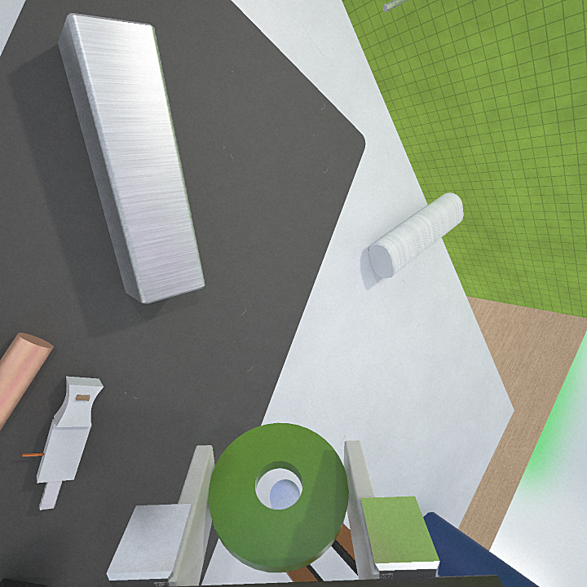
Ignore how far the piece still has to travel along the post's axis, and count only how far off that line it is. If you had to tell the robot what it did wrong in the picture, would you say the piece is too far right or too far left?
I'd say it's too far left.
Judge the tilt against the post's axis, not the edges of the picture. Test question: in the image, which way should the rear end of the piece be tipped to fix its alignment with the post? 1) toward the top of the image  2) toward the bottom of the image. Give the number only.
2
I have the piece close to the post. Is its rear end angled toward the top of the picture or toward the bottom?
Top
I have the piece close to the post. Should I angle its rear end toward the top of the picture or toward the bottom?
Bottom
